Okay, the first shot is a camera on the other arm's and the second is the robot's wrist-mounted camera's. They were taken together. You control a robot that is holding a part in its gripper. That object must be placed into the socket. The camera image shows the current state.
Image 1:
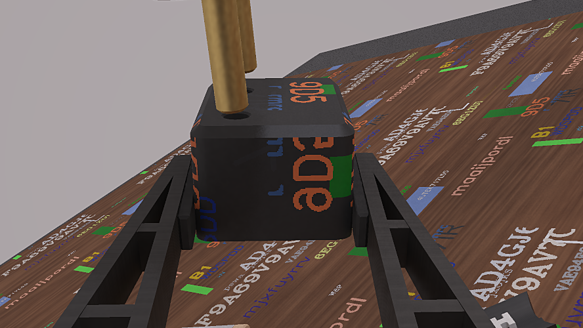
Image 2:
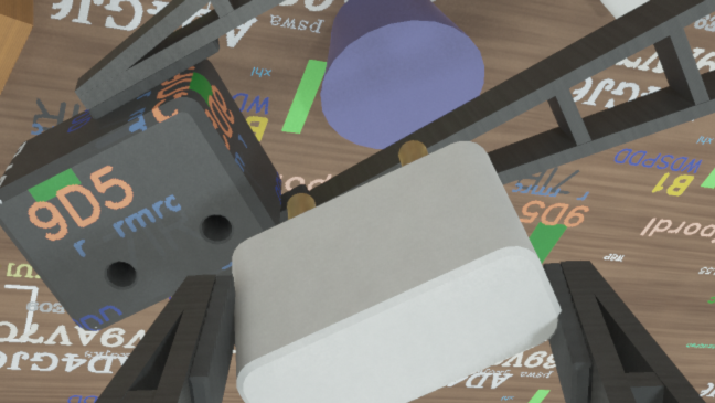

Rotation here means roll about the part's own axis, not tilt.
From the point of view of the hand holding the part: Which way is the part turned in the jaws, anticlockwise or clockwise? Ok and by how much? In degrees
anticlockwise, 21.8 deg
